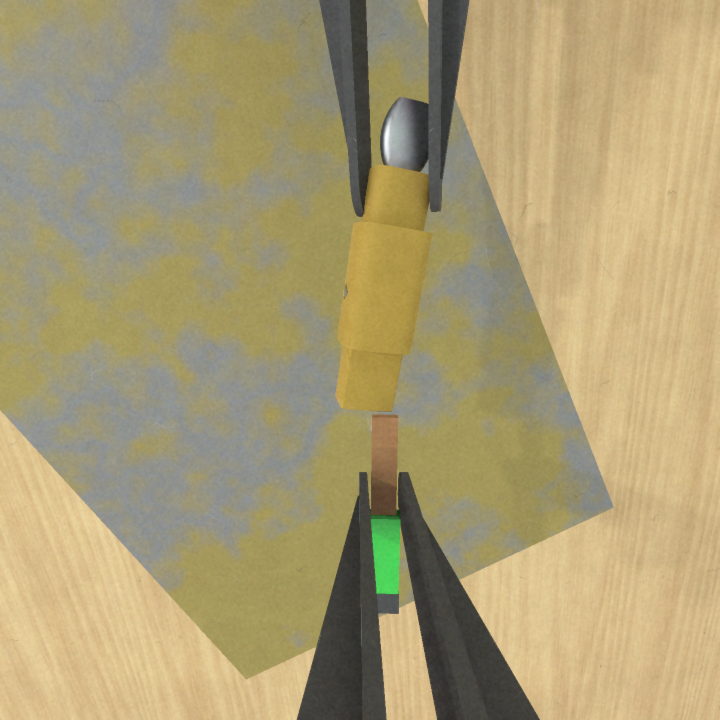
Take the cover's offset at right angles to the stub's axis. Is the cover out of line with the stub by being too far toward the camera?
No
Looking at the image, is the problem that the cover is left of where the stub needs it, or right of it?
It's left of it.
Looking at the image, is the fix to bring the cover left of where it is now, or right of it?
The fix is to bring it right.
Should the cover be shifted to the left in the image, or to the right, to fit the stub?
It should be shifted to the right.
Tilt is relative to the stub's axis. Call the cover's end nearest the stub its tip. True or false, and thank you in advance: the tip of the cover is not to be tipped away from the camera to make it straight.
True
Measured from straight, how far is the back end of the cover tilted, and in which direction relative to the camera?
2°, toward the camera
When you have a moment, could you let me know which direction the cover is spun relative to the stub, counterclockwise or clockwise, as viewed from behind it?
Counterclockwise
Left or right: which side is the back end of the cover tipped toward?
Right
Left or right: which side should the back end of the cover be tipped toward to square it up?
Left
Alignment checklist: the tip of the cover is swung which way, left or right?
left
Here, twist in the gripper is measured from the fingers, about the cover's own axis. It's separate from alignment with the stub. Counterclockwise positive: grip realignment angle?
-28°
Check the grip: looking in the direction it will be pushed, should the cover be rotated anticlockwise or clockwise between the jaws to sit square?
It should be rotated clockwise between the jaws.
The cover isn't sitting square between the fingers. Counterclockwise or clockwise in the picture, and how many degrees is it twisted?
Counterclockwise, 28°
